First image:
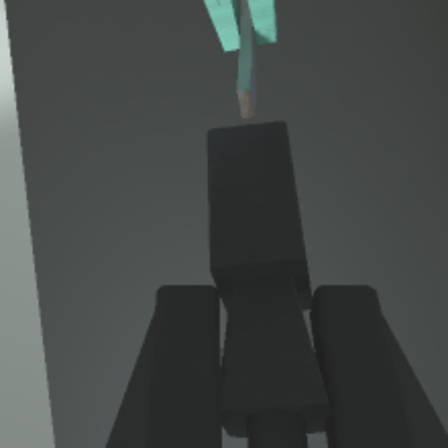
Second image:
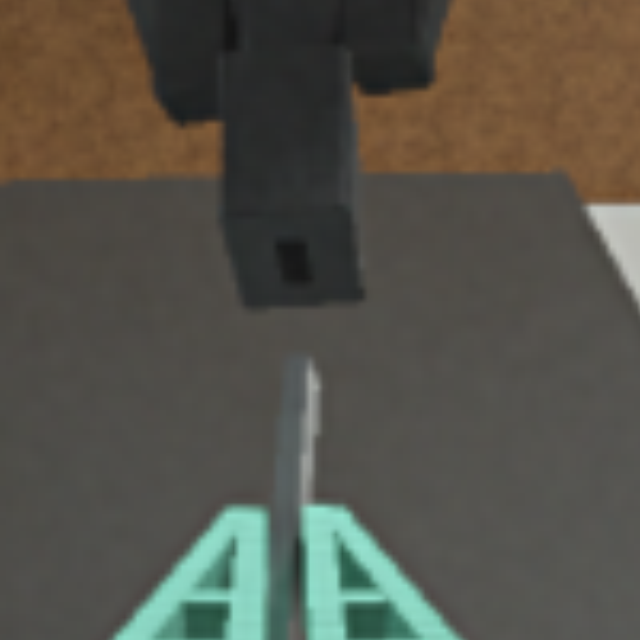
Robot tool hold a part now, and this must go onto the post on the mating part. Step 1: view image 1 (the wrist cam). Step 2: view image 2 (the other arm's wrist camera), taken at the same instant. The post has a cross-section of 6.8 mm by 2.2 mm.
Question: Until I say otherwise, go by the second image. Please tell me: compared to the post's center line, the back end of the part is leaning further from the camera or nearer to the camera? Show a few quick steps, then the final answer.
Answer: Leading end at (294, 262)
20 mm back along its center line: (292, 82)
If it were straight, that would be at (309, 71)
The difference has a component of 11.6 px further from the camera
At about 5.64 px/mm, that's 11.6 / 5.64 = 2.1 mm
Its back end leans asin(2.1 / 20) = 6° that way, so its leading end points nearer to the camera
Answer: Further

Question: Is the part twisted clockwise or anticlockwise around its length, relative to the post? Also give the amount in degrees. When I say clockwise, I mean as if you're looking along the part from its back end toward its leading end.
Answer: 1 degree anticlockwise

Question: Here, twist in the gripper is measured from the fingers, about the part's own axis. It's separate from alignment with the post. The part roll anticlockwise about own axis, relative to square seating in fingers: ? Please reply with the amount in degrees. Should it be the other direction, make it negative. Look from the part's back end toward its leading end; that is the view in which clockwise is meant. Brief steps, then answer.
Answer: Across its leading end, its midline runs from (230, 266) to (358, 258)
Square in the fingers, that would run from (232, 271) to (356, 252)
So it's rolled about 9° anticlockwise
Answer: 9

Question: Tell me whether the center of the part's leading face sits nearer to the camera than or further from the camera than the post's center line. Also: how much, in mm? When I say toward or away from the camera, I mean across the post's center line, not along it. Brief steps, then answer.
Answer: The second image: leading end at (294, 262), post at (302, 370)
The first image: leading end at (252, 153), post at (246, 104)
Let g be the gap along the axis, d the offset away from the second image's camera, and s the offset to the right in the second image
s ≈ -1.4 mm
In the second image it looks 9.5 mm out along the axis: 0.92 g - 0.39 d = 9.5
In the first image it looks 6.9 mm out along the axis: 0.78 g + 0.6 d + 0.18 s = 6.9
Solving: g = 9.9 mm, d = -1.0 mm
Answer: 1.0 mm nearer

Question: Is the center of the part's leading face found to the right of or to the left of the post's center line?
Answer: Left

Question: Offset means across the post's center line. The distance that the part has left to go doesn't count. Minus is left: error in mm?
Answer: -1.4 mm

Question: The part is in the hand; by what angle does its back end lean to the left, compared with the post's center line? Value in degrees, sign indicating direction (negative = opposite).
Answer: 4

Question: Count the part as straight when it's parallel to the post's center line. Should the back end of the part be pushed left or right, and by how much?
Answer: Right, 4°

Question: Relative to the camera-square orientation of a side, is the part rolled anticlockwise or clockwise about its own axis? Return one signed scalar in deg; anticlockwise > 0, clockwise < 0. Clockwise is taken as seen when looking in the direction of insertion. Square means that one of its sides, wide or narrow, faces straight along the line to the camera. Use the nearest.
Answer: -6
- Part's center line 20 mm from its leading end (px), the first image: (266, 309)
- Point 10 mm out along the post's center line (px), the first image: (244, 158)
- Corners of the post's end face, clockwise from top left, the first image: (237, 90), (250, 90), (254, 117), (242, 117)
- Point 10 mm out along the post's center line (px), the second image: (310, 267)
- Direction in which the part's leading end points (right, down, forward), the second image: [0.00, 0.86, -0.51]
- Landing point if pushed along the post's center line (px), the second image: (285, 365)
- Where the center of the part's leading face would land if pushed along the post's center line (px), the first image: (253, 99)

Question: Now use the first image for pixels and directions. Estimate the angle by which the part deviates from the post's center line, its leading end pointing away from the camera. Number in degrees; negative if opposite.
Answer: -4

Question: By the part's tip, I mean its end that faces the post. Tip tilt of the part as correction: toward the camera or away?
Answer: As correction, the tip should be tilted 4° away from the camera.

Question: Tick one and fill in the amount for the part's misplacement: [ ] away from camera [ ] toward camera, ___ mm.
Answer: Toward camera, 1.2 mm

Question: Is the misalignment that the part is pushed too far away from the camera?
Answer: No
